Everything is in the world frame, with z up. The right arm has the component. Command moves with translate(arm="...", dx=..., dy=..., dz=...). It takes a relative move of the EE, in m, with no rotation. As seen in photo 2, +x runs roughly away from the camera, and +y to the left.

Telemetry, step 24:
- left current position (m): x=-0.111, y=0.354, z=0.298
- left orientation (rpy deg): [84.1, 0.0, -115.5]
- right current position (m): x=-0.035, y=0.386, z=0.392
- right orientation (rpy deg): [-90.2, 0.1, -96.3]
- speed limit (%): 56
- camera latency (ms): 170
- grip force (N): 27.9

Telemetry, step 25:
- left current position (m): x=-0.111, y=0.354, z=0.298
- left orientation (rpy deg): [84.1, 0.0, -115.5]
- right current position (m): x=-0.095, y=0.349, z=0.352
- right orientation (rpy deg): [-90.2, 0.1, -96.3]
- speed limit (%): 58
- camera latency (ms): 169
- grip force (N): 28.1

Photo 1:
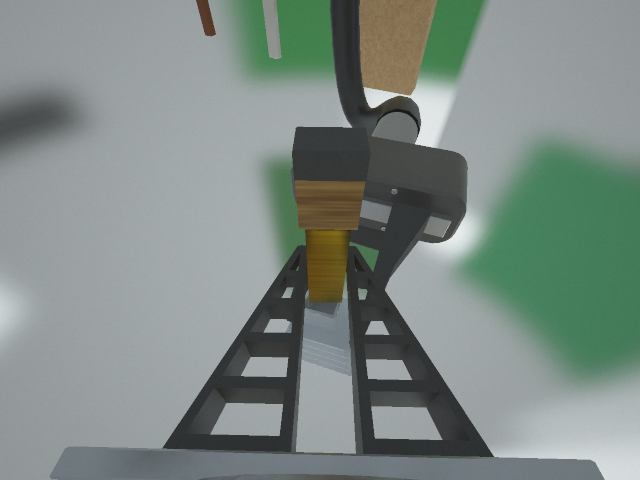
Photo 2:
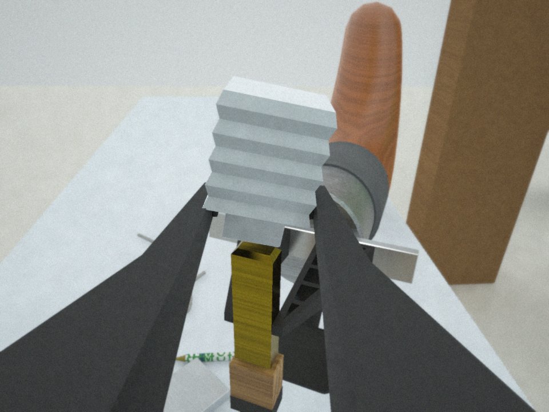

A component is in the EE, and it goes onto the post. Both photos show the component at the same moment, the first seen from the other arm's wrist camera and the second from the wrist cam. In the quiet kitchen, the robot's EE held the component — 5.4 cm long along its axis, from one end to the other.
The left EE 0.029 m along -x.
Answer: translate(arm="left", dx=-0.029, dy=0.000, dz=0.000)
